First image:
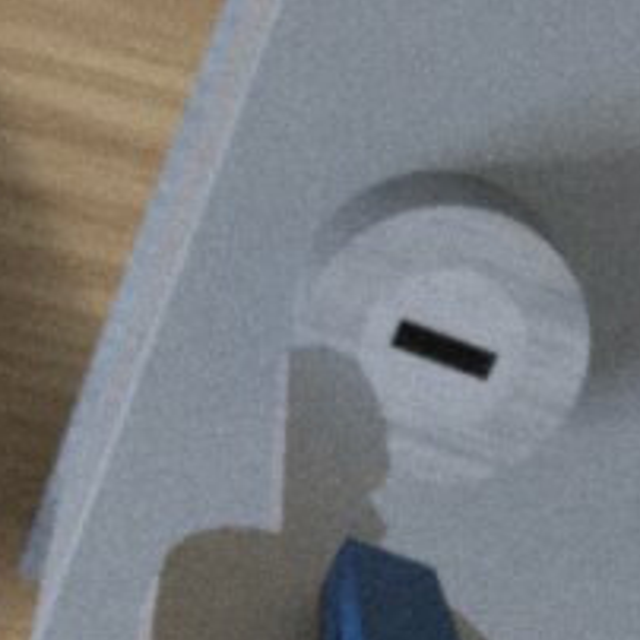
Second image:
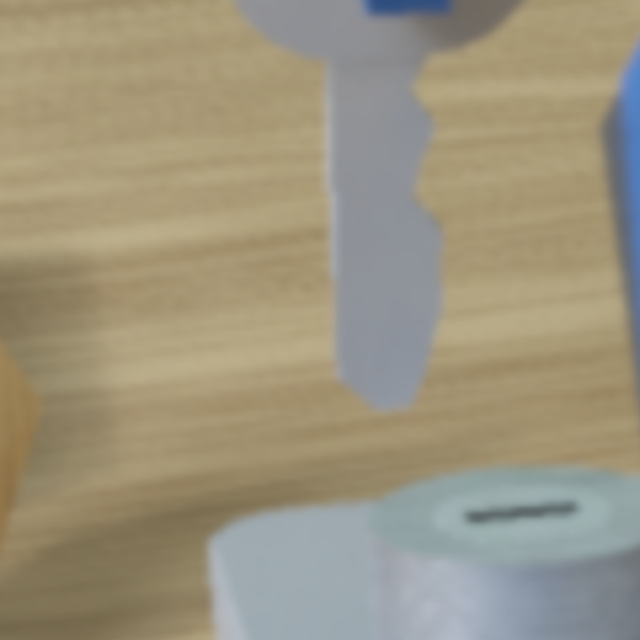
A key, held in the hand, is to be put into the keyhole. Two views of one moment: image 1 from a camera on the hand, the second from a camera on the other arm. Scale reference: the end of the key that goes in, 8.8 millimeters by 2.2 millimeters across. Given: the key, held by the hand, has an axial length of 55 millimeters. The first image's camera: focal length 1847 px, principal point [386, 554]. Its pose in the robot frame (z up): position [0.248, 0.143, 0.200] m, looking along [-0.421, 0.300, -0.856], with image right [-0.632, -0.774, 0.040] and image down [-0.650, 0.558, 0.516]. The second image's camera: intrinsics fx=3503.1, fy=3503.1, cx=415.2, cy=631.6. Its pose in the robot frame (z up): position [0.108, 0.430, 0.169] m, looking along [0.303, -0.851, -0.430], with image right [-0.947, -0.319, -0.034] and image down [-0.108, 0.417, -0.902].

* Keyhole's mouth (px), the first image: [444, 349]
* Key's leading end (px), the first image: [334, 361]
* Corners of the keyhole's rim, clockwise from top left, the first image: [401, 316], [499, 353], [486, 382], [388, 345]
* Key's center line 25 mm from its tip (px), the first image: [333, 533]
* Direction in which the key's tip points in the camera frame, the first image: [-0.02, -0.57, 0.82]
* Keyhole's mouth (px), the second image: [522, 513]
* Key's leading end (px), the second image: [391, 403]
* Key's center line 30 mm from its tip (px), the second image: [383, 48]
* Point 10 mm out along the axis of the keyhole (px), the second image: [517, 396]
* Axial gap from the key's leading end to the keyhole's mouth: 11 mm
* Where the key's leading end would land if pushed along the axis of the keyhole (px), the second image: [398, 529]
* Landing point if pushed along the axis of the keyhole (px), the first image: [328, 318]

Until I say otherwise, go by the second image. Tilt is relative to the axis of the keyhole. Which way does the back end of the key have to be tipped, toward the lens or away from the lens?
Away from the lens

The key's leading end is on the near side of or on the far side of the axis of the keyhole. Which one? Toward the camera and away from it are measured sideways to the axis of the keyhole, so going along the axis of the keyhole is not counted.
Near side

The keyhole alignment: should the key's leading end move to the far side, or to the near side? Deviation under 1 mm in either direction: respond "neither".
Far side

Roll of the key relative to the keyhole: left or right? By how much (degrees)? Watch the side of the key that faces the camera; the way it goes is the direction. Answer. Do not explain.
Left, 2 degrees

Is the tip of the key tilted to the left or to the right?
The tip is tilted to the left.

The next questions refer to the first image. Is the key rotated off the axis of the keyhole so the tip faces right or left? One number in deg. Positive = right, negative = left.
5

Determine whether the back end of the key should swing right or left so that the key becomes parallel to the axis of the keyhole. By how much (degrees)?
Right, 5 degrees
